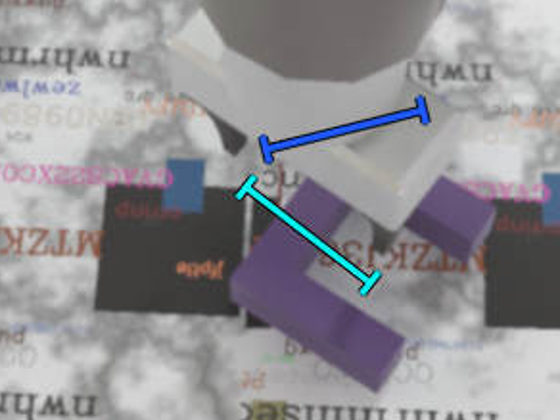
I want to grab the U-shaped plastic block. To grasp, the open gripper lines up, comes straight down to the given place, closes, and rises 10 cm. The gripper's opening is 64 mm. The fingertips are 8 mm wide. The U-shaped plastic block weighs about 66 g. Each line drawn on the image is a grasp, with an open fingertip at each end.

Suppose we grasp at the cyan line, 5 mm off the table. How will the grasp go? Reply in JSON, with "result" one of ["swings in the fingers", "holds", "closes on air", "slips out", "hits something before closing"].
{"result": "holds"}
